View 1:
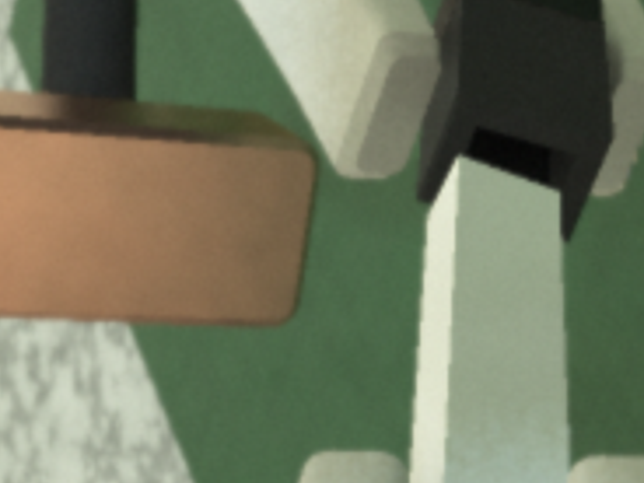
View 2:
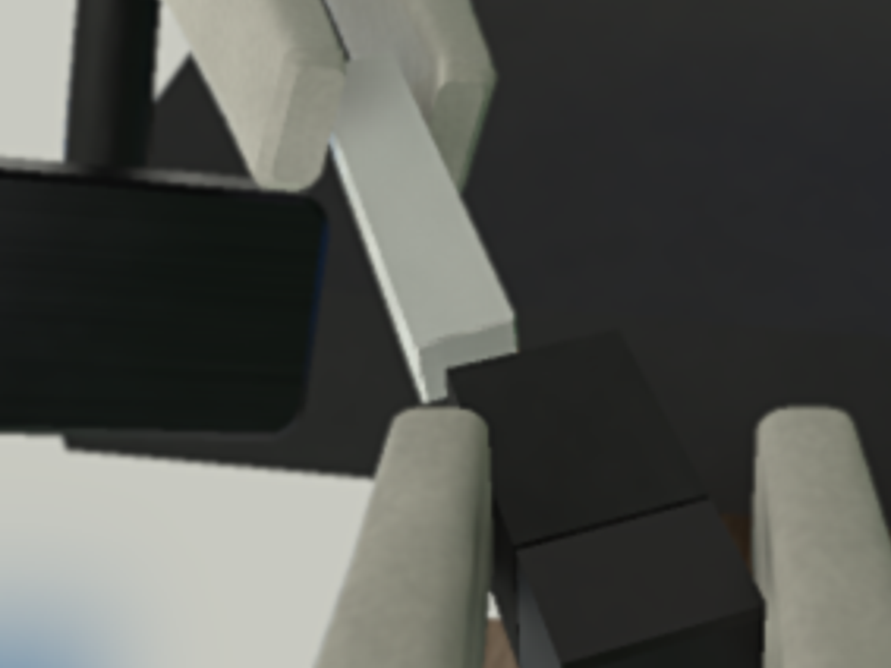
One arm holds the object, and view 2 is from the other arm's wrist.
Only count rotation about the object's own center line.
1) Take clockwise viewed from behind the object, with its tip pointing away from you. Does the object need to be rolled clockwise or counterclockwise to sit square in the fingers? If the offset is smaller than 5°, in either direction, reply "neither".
Counterclockwise

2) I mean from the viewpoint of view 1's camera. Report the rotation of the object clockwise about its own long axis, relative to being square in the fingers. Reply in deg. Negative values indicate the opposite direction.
22

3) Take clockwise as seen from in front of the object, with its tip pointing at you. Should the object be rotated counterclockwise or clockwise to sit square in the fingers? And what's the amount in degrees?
Clockwise, 22°

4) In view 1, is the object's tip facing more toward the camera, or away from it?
Away

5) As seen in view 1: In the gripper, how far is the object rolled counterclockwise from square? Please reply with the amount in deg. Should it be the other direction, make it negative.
-22
